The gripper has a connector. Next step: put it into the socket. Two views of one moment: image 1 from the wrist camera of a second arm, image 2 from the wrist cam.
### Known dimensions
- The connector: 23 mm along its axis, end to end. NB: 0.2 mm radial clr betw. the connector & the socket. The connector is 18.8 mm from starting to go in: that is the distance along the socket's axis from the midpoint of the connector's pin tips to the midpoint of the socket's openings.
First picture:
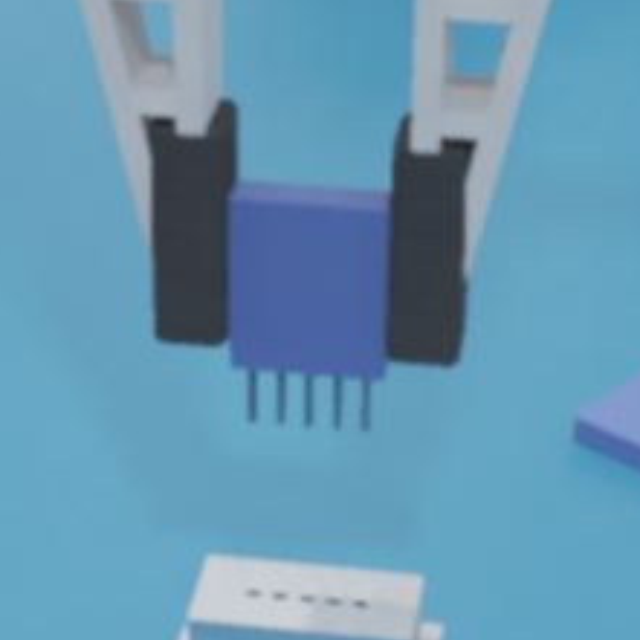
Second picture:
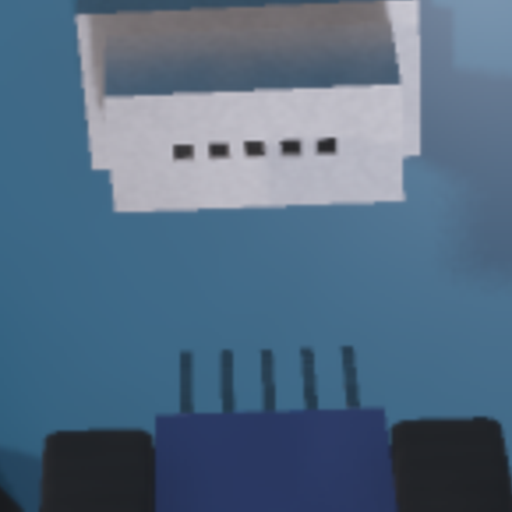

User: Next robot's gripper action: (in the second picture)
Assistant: It's lined up and straight, so slide it straight in.

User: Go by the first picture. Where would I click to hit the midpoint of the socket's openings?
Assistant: [307, 597]

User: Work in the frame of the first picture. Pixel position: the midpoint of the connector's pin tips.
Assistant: [309, 424]

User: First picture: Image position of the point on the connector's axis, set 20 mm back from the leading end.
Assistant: [311, 221]

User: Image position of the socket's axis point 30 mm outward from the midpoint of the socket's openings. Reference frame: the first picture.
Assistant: [311, 313]

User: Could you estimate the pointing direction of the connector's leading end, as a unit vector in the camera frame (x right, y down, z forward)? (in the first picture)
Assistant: [-0.01, 0.83, 0.56]

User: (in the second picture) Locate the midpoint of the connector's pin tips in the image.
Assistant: [266, 353]

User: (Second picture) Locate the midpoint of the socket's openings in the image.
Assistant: [255, 149]

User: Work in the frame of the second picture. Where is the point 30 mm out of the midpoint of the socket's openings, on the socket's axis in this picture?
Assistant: [277, 500]

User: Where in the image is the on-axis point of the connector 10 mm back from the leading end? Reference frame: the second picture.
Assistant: [274, 484]

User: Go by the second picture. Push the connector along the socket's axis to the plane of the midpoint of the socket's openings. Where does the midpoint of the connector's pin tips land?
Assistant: [254, 150]

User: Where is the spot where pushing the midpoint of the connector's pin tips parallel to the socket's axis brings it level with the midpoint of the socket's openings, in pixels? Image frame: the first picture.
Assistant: [306, 597]
